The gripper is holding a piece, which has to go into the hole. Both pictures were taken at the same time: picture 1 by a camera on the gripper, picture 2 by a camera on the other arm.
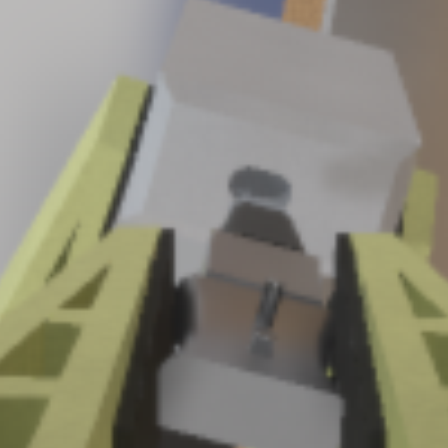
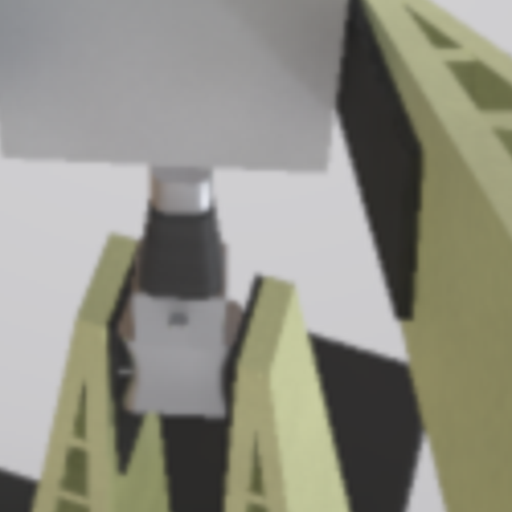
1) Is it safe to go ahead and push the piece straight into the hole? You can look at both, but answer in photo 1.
Yes. It's lined up and straight, so push it straight in.
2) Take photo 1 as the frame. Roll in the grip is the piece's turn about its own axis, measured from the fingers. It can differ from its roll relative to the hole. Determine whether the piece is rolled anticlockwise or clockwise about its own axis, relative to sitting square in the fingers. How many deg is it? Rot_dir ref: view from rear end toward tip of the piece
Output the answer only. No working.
Clockwise, 14.2 degrees
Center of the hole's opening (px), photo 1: (260, 188)
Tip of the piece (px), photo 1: (259, 215)
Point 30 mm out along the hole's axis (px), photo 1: (254, 293)
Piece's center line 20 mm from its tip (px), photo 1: (255, 289)
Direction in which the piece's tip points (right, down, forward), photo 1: [-0.01, -0.22, 0.98]
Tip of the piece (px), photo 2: (181, 168)
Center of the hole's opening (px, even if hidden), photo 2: (180, 109)
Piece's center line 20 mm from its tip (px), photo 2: (180, 281)
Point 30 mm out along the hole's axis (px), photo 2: (180, 286)
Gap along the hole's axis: 9.3 mm
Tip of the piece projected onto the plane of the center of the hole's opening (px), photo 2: (181, 107)
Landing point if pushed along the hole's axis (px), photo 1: (260, 187)
